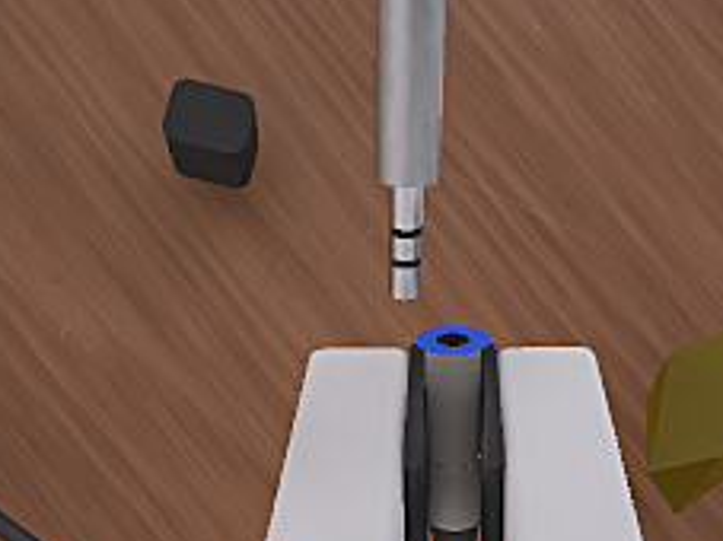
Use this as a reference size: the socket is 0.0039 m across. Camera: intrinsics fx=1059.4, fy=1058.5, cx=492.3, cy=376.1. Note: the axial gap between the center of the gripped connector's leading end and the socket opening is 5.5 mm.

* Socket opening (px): [452, 340]
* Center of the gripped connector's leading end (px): [404, 297]
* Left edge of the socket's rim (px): [435, 340]
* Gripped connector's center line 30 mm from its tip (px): [410, 19]
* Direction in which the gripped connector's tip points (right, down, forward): [-0.06, 0.87, 0.50]
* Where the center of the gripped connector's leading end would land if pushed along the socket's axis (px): [405, 342]
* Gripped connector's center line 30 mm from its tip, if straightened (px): [395, 15]
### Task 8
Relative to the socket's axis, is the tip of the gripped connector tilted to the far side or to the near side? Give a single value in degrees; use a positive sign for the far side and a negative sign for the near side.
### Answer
+5
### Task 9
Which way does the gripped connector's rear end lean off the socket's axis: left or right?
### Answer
Right
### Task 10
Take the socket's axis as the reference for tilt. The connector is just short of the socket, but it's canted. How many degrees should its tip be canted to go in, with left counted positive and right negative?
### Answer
-3°
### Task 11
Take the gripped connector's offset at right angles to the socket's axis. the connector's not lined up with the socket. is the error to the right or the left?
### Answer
to the left
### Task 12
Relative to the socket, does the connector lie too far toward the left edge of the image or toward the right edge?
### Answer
It lies too far toward the left edge.
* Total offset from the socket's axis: 5 mm
